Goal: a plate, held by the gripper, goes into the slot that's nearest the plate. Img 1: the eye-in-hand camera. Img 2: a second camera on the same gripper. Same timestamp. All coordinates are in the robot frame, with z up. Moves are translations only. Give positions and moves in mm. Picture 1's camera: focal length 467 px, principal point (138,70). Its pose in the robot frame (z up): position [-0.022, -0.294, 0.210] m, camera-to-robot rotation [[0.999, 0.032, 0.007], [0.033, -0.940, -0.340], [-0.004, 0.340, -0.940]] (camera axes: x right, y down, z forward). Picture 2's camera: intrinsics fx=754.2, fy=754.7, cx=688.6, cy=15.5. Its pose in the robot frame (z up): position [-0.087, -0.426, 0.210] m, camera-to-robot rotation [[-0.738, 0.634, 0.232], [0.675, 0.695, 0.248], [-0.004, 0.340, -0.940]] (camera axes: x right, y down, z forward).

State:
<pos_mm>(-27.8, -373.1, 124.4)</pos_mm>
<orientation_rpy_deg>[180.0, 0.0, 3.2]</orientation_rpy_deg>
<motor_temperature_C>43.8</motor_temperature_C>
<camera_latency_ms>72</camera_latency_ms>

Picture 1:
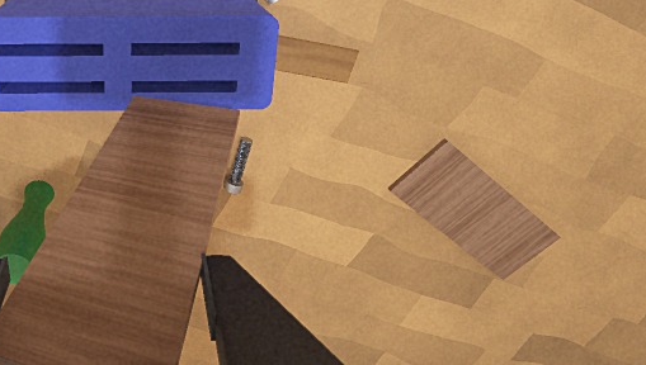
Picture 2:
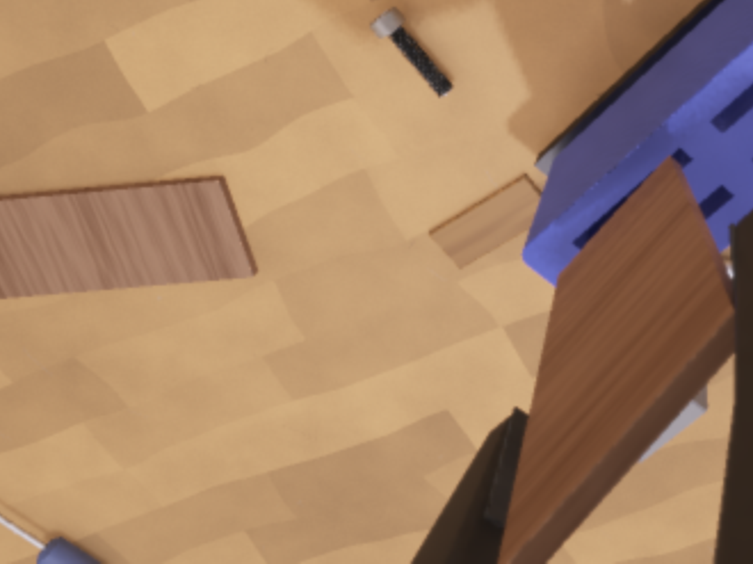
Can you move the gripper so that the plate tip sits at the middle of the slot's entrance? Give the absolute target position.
(-27.4, -370.0, 113.7)
